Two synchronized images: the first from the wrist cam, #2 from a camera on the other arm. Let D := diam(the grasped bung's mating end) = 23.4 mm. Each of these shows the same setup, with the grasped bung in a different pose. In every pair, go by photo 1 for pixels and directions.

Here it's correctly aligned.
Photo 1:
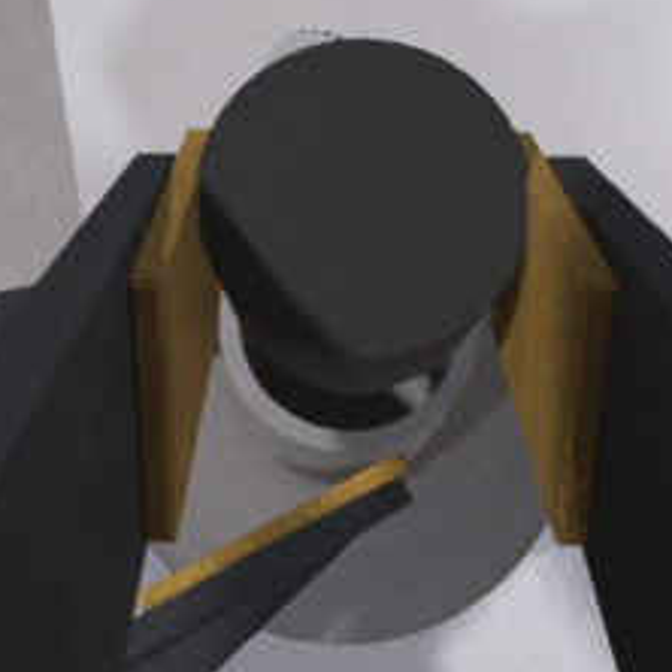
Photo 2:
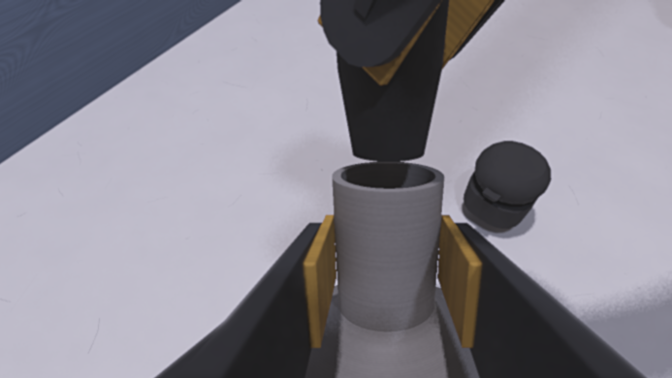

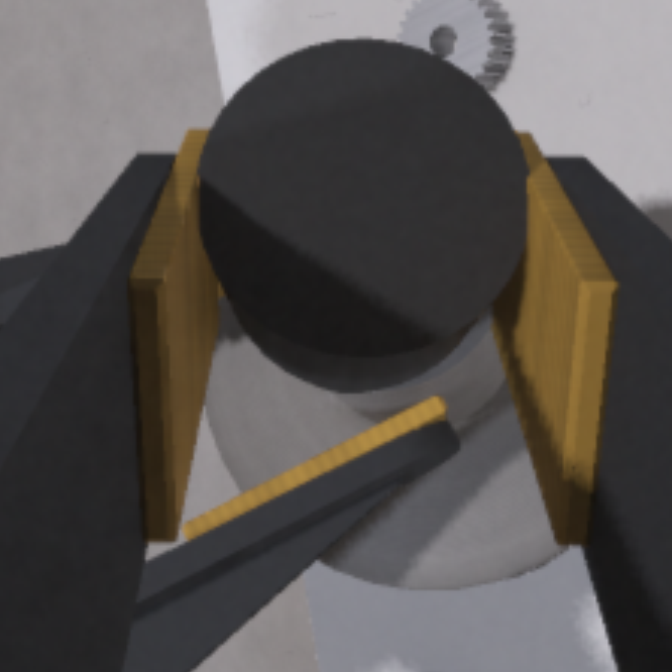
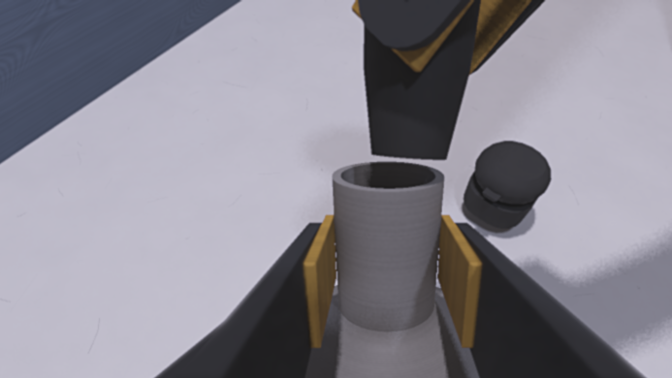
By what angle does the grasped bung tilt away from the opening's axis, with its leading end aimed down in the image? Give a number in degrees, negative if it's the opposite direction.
1
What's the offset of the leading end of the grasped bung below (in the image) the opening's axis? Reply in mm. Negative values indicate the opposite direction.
6.3
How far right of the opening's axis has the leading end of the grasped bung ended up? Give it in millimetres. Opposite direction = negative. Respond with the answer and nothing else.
-2.3
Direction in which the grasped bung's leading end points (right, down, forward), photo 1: [0.00, 0.28, 0.96]

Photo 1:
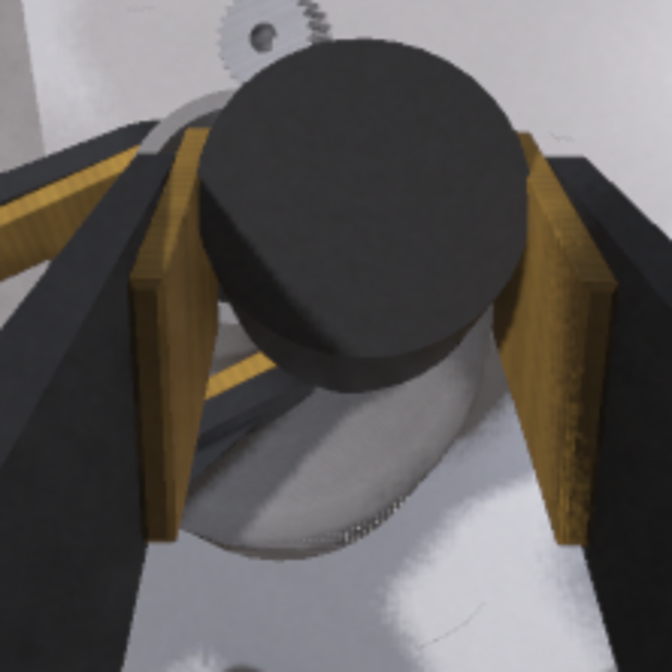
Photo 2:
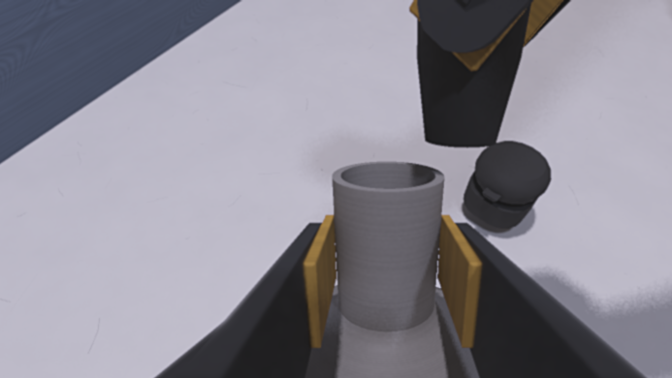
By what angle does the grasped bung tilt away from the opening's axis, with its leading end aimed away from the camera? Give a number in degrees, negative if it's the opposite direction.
0
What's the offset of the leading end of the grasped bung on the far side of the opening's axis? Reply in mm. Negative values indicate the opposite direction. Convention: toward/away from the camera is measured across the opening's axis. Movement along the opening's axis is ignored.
-15.1
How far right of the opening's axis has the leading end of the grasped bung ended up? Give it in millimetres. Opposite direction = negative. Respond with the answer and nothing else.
10.5
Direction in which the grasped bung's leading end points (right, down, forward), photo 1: [0.00, 0.28, 0.96]
